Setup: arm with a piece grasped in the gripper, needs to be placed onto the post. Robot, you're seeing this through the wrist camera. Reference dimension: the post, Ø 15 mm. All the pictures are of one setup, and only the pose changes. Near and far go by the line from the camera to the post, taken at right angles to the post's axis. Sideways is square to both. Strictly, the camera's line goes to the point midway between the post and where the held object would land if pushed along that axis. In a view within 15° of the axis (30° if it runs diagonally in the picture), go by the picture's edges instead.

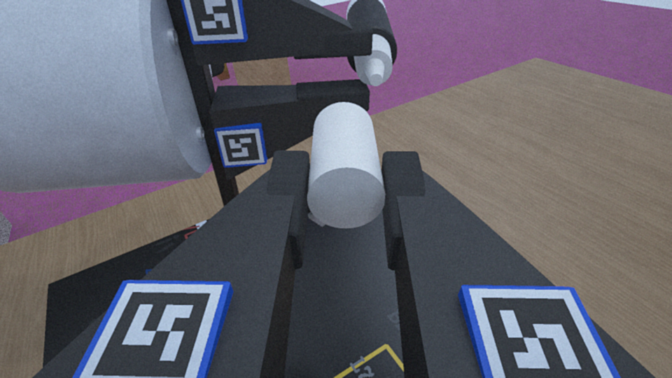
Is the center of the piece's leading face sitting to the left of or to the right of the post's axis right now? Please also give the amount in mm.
Left, 11.7 mm
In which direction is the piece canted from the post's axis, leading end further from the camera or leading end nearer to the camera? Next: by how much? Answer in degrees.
Further, 2°
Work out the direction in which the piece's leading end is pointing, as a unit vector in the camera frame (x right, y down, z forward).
[0.00, -0.61, 0.80]
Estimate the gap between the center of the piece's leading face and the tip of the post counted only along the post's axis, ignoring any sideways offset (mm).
23.8 mm

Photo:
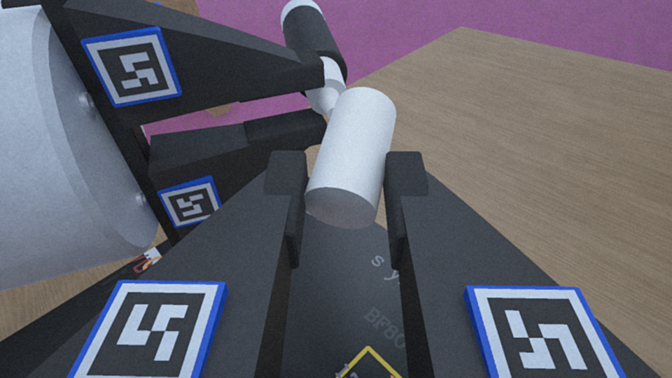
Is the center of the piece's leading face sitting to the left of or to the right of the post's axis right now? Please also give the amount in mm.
Right, 9.2 mm
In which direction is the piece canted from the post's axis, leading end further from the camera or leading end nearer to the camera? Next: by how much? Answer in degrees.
Nearer, 4°
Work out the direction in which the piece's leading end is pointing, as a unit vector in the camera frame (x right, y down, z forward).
[0.23, -0.81, 0.55]
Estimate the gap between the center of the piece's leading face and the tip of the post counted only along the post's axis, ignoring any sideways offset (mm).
8.6 mm

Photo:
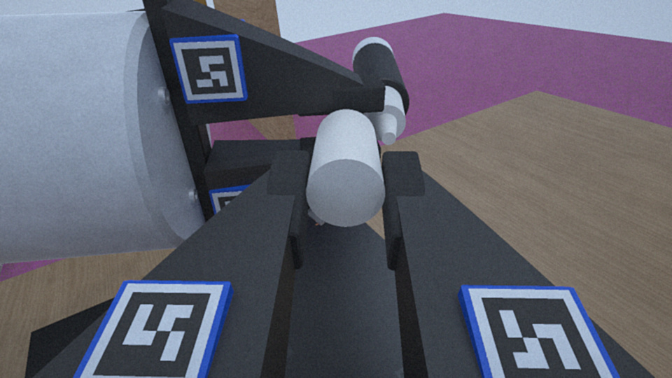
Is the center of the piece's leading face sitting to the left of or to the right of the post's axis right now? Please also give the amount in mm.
Left, 13.3 mm
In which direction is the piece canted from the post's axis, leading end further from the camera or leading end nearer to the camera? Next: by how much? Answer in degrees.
Further, 5°
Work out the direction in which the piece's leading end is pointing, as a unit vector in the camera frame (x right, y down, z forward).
[0.03, -0.51, 0.86]
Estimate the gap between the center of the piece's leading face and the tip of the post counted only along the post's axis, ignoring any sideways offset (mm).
0.9 mm

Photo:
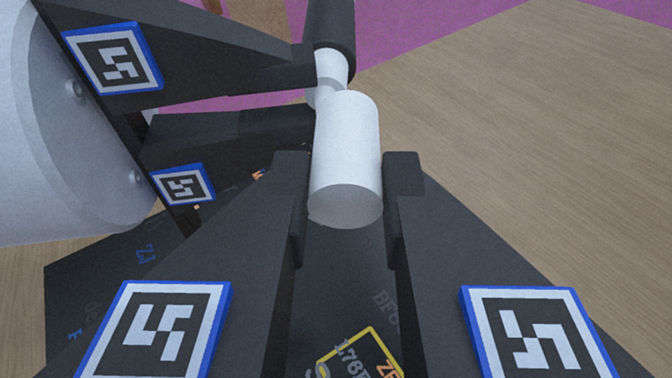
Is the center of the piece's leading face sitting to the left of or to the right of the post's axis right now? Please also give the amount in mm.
Right, 7.1 mm
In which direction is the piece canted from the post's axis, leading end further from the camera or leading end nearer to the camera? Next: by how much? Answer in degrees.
Nearer, 2°
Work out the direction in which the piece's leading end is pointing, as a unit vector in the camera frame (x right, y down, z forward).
[0.04, -0.77, 0.63]
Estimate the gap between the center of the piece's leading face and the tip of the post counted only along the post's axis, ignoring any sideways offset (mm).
0.4 mm

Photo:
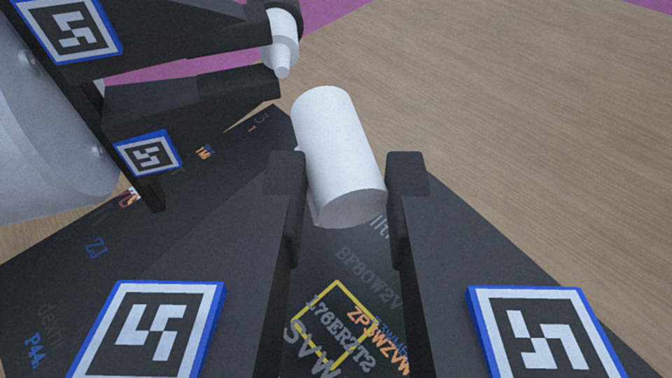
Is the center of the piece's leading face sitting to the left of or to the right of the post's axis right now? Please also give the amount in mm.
Right, 9.9 mm
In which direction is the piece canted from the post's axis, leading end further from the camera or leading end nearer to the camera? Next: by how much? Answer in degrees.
Nearer, 5°
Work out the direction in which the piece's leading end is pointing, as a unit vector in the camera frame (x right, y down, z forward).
[-0.26, -0.82, 0.51]
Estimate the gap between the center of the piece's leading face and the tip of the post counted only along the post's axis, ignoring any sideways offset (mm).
20.6 mm

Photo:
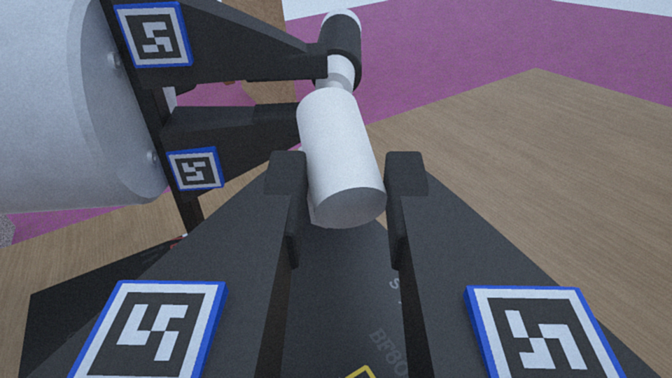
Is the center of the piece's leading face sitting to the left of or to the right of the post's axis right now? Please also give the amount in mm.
Left, 1.3 mm
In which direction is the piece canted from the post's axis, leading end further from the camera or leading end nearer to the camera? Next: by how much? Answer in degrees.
Nearer, 15°
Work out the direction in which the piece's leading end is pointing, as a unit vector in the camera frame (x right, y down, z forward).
[-0.19, -0.80, 0.56]
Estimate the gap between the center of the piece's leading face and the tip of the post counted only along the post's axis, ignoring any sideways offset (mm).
14.6 mm

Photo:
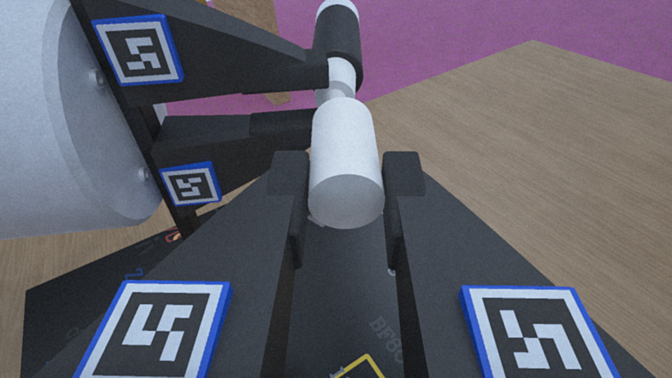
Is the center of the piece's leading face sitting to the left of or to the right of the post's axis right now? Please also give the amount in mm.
Right, 2.6 mm
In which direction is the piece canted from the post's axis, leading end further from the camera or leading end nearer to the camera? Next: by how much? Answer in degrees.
0°
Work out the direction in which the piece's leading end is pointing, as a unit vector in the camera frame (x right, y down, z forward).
[-0.02, -0.68, 0.73]
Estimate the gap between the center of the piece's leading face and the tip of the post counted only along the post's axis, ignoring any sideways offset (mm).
4.2 mm

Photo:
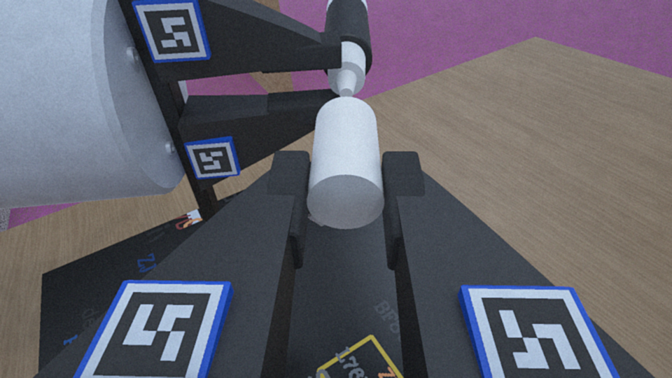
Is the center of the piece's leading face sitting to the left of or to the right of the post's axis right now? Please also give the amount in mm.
0.0 mm
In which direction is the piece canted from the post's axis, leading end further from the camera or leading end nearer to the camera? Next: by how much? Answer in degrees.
0°
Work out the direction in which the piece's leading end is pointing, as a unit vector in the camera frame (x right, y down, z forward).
[0.02, -0.68, 0.73]
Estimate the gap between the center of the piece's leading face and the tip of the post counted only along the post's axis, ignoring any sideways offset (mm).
18.0 mm
